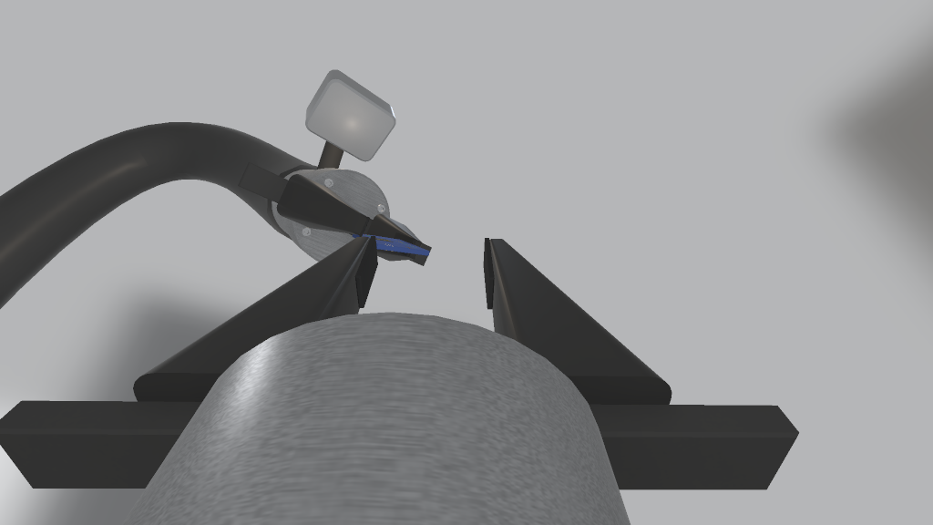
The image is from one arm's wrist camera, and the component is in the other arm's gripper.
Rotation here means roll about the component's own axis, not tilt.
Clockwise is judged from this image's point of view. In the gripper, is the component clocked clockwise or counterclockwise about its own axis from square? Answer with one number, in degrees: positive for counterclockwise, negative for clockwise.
15

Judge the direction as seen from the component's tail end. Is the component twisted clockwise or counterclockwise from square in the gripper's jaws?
clockwise

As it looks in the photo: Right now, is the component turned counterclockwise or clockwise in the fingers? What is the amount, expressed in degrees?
counterclockwise, 15 degrees

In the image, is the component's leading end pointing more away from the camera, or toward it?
toward

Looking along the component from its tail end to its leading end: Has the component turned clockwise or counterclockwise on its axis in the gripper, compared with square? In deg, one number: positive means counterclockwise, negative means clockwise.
-15
